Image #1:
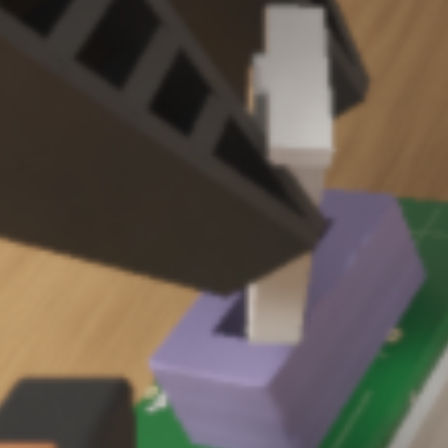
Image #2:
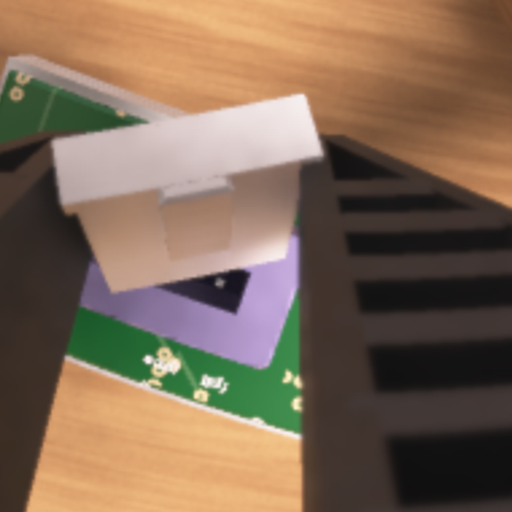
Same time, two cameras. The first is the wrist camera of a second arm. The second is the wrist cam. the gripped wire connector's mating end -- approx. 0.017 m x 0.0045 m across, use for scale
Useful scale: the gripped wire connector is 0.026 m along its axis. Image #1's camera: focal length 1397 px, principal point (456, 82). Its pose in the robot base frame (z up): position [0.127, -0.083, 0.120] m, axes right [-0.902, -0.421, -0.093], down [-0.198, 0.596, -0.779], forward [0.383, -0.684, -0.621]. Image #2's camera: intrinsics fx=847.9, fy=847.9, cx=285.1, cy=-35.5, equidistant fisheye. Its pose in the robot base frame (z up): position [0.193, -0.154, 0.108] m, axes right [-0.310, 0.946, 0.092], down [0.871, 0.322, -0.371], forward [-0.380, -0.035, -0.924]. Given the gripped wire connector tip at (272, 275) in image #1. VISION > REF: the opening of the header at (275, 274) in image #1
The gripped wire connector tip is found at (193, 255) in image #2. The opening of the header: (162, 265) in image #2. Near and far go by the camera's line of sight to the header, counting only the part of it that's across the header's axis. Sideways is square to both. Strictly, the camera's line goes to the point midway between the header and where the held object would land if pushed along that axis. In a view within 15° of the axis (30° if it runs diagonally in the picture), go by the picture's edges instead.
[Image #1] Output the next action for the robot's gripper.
Swing the gripped wire connector's rear end 21° left and 16° to the far side, pivoting on its leading end. Twist it 32° clockwise, as seen from its rear end. Shift the gripped wire connector 4 mm to the far side. Then push it straight in.
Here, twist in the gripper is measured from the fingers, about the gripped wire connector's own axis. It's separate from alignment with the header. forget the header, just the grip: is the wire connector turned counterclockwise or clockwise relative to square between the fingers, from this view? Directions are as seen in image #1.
counterclockwise
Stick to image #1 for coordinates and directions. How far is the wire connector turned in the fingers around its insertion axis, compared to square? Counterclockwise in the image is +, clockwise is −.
15°
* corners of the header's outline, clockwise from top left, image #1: (299, 215), (336, 219), (248, 340), (209, 333)
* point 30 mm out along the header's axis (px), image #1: (158, 26)
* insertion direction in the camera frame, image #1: [0.27, 0.80, 0.53]
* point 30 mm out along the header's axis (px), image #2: (110, 338)
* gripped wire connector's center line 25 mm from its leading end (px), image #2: (186, 151)
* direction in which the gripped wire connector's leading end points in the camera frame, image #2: [-0.08, 0.60, 0.80]
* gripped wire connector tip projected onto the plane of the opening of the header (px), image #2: (196, 251)
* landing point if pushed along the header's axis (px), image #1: (282, 296)
